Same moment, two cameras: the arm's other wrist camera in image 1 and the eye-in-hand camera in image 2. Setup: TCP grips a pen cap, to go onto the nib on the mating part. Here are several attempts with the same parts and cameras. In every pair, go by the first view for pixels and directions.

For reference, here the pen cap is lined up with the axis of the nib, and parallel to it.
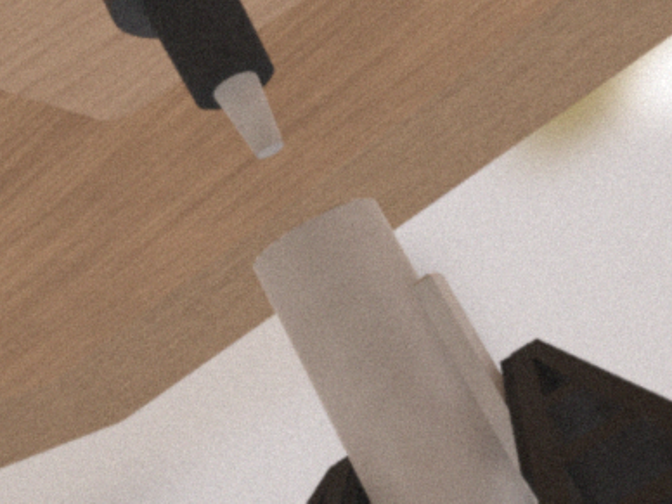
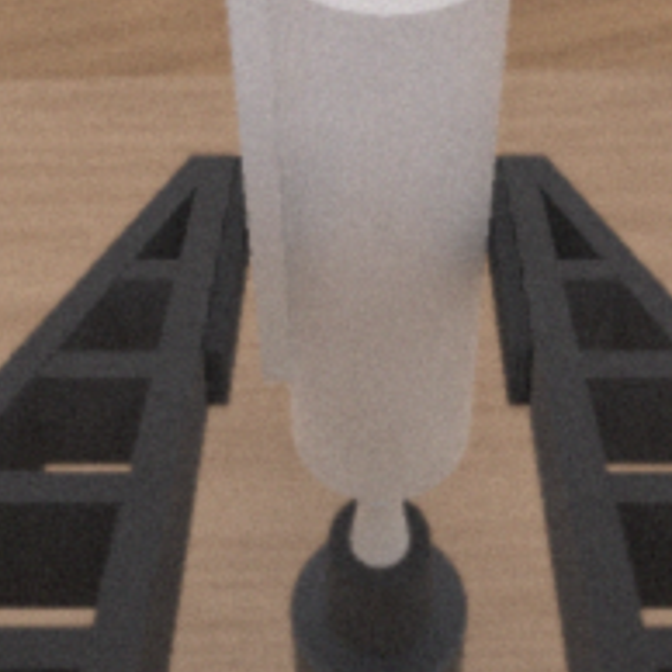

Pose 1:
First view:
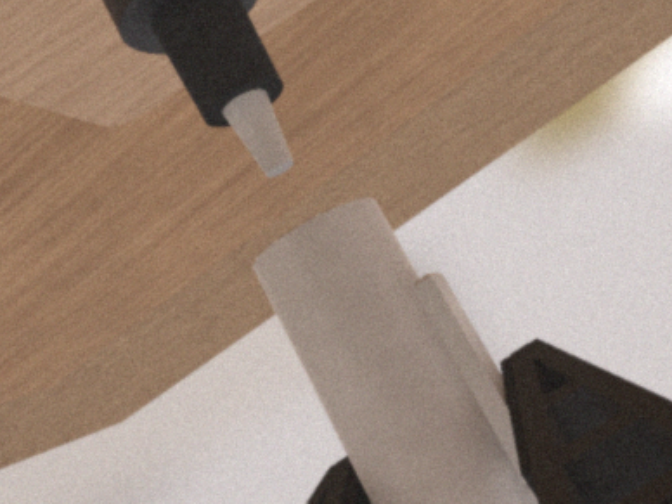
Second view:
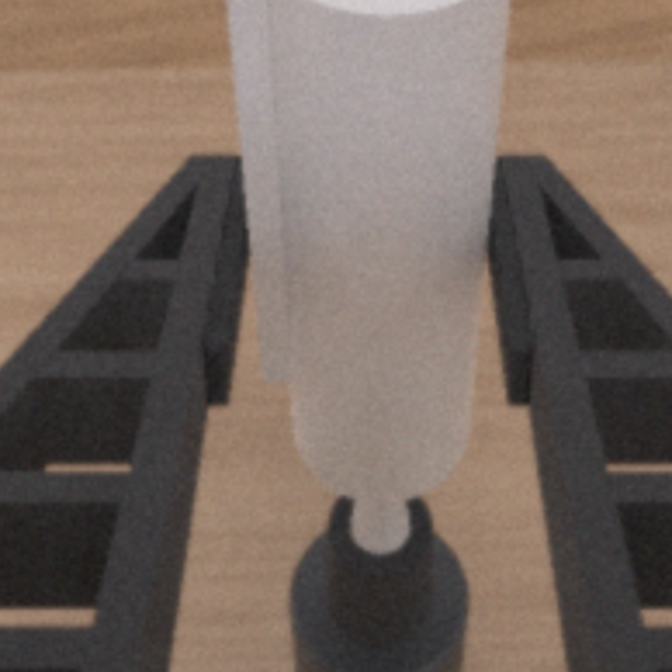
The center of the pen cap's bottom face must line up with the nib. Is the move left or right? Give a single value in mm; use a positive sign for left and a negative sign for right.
0
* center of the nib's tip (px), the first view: [280, 169]
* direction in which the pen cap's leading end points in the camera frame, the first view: [-0.51, -0.81, 0.30]

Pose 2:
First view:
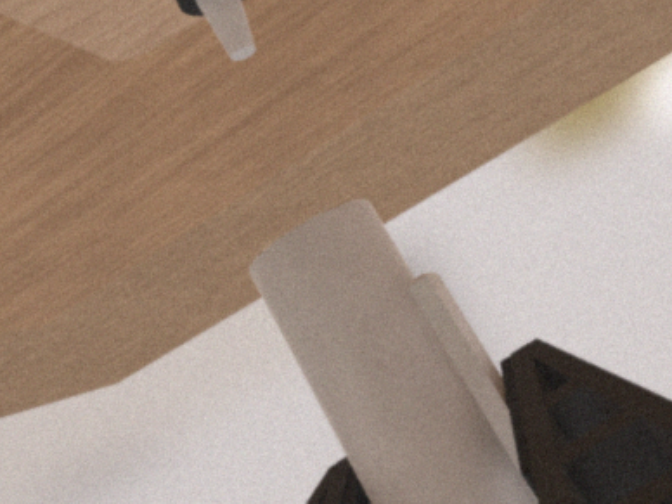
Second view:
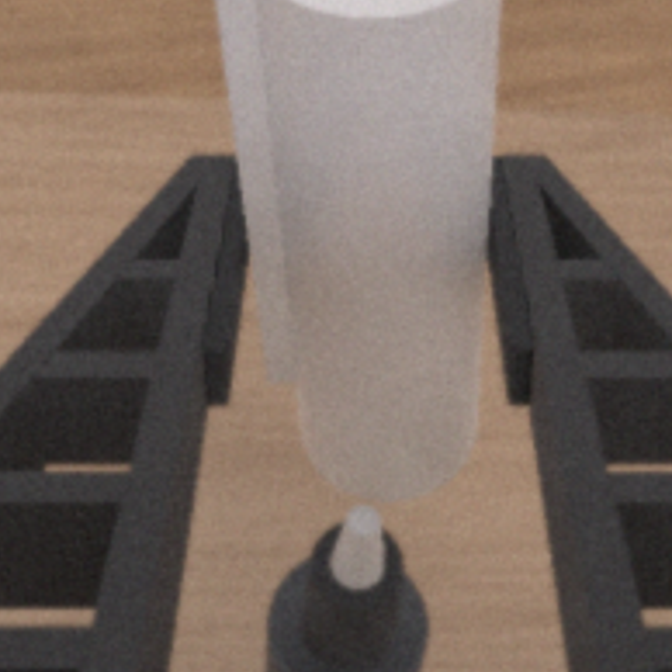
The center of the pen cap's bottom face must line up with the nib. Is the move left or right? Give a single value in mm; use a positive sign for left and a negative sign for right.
-2
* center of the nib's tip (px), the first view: [243, 53]
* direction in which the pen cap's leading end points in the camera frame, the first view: [-0.53, -0.79, 0.31]
